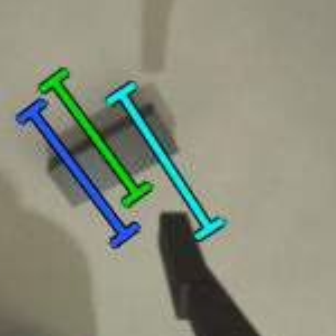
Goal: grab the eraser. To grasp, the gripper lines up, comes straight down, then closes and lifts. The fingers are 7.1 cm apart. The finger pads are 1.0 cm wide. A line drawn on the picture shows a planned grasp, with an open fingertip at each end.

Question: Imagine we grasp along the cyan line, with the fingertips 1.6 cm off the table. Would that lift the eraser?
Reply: No.
